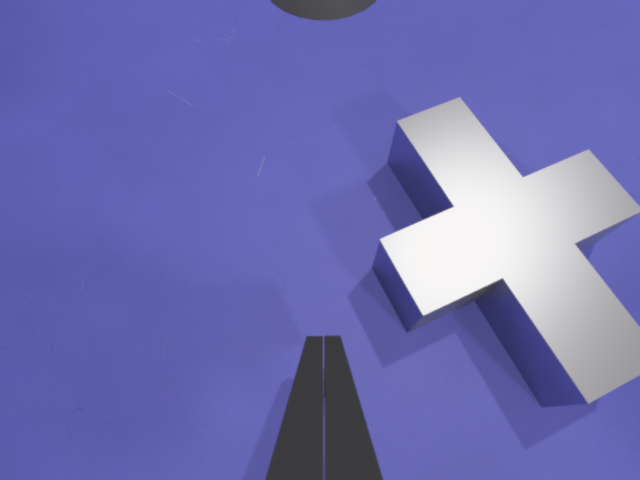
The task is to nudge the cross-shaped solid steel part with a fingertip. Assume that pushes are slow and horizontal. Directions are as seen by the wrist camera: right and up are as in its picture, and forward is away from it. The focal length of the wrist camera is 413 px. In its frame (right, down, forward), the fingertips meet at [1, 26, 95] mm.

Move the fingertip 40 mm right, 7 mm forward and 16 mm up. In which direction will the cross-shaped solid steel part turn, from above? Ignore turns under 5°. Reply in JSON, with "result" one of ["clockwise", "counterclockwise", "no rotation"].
{"result": "counterclockwise"}

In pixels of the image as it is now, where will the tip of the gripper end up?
[485, 280]

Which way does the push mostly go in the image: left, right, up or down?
right

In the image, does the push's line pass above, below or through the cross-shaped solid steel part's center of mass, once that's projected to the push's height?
Below it
